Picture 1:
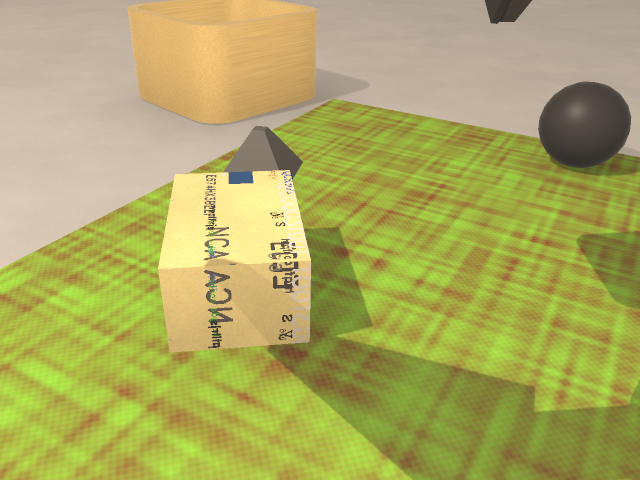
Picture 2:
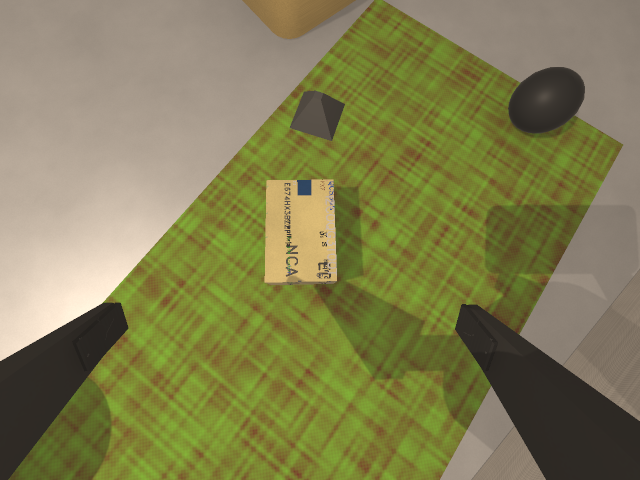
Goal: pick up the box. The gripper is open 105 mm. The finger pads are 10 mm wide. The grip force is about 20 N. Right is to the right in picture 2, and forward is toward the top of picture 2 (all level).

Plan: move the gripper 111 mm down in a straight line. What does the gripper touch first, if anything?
The table
